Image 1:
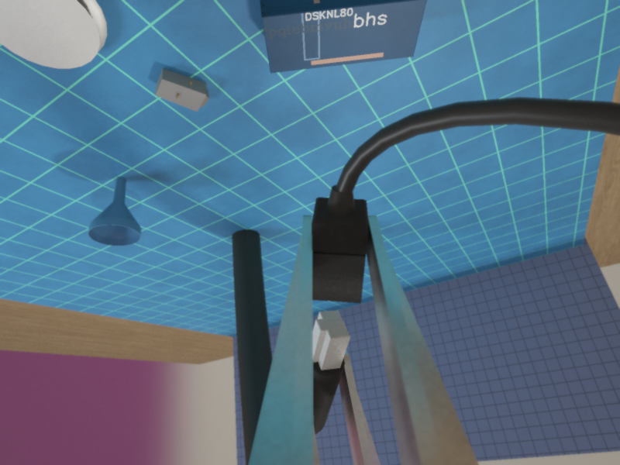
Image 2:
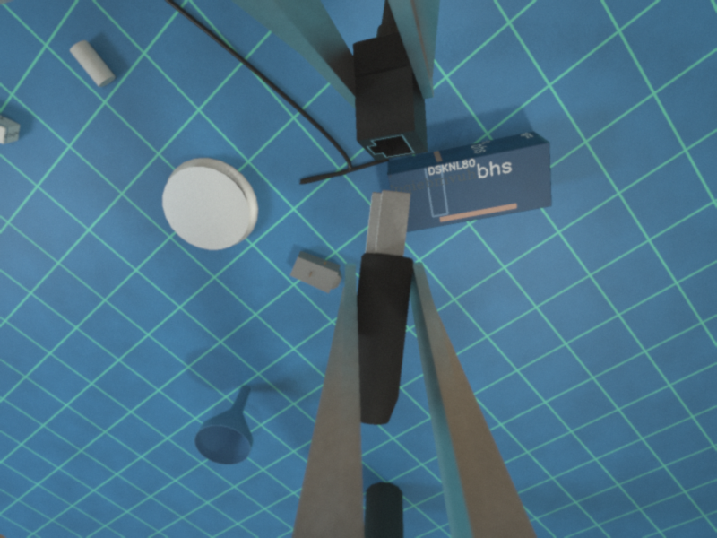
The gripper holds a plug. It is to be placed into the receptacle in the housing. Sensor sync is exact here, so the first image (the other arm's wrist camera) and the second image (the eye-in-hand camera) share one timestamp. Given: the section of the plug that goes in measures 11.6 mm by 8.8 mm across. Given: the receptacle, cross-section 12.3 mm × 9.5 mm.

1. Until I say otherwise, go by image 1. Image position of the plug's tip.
(334, 323)

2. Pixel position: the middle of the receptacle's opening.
(336, 285)

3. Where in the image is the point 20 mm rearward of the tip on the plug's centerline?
(322, 365)

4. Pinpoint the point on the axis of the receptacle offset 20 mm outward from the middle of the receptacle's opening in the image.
(333, 333)

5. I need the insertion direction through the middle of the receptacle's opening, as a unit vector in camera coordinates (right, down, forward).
[0.01, -0.87, -0.50]

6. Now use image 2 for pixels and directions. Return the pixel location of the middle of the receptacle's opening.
(393, 146)

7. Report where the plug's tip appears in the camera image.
(394, 196)

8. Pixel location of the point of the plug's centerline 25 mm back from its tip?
(382, 297)

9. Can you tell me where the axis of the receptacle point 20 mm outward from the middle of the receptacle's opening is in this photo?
(397, 224)

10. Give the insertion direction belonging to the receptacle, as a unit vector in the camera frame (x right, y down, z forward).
[-0.04, -0.99, 0.11]

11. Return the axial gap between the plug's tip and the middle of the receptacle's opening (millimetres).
13

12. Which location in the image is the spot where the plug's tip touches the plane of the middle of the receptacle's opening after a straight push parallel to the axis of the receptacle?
(391, 143)

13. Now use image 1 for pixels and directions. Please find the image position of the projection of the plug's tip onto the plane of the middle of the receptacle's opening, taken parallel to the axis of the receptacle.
(336, 289)

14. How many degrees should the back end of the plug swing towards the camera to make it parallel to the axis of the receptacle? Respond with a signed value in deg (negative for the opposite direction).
1

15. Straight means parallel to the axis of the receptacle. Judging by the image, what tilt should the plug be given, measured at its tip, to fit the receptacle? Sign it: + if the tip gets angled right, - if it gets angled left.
-10°

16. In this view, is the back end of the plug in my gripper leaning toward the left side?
Yes

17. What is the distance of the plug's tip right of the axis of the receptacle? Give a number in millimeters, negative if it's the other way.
0

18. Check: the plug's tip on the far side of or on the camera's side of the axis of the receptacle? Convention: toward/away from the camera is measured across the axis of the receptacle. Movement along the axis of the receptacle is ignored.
camera's side

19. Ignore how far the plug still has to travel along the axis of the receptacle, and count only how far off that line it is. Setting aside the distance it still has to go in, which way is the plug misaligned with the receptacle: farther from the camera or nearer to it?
Nearer

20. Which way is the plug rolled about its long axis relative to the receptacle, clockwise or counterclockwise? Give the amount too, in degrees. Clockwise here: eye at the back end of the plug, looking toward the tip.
21° clockwise

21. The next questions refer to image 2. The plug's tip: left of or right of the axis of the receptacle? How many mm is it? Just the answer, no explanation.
0 mm

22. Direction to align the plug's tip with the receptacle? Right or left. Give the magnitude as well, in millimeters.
0 mm
